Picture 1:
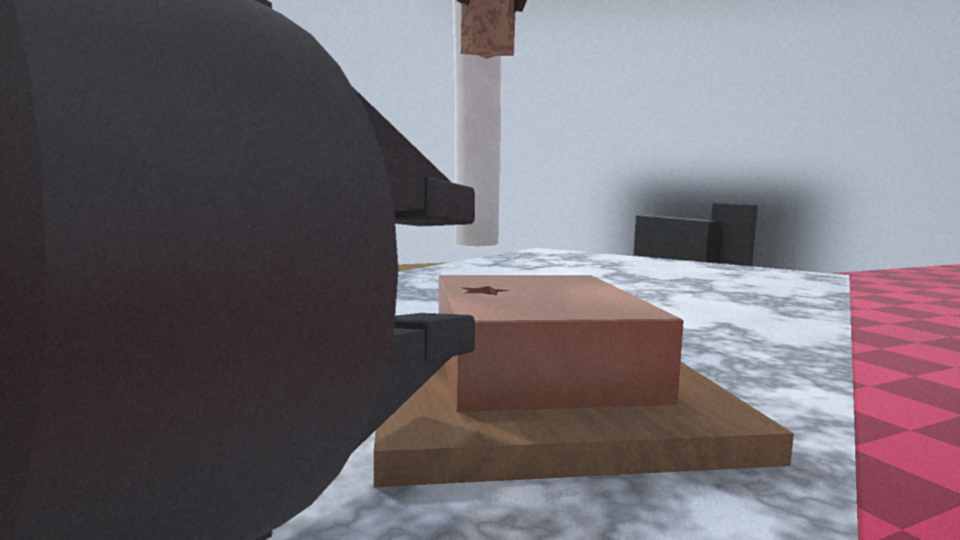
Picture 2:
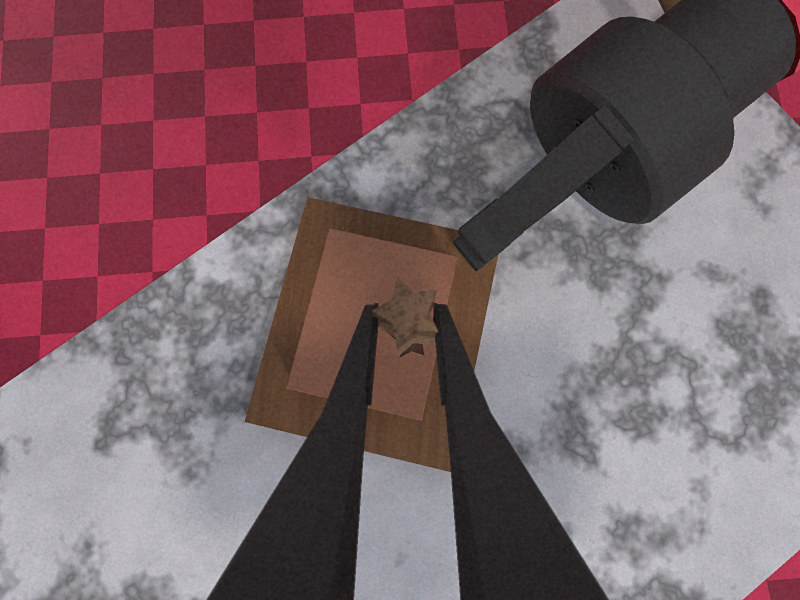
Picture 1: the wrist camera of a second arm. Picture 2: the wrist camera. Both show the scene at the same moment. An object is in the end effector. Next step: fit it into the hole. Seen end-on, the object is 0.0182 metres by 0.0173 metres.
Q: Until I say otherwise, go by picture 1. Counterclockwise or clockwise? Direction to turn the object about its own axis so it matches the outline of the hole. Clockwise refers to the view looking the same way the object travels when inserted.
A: Clockwise
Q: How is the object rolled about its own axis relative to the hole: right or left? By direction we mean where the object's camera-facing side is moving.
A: Right
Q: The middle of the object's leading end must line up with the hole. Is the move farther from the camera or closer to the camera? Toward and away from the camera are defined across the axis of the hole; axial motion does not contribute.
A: Closer
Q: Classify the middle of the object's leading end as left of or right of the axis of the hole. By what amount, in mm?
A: 0.6 mm left
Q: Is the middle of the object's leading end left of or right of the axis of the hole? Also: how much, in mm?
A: 0.6 mm left
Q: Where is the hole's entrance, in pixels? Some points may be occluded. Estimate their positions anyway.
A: (483, 290)
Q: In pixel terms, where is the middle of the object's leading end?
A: (488, 53)
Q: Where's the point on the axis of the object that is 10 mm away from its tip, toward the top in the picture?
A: (488, 21)
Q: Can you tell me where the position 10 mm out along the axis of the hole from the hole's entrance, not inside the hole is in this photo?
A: (484, 261)
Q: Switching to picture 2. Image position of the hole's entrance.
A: (410, 339)
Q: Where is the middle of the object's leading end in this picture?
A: (407, 327)
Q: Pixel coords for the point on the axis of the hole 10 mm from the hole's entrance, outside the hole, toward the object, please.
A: (410, 337)
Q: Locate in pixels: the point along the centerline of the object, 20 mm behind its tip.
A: (408, 318)
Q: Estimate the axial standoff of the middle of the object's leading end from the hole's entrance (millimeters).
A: 79.7
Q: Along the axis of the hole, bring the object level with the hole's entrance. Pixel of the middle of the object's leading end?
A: (407, 350)
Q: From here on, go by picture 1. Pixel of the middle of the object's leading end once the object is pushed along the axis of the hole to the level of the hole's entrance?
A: (482, 287)
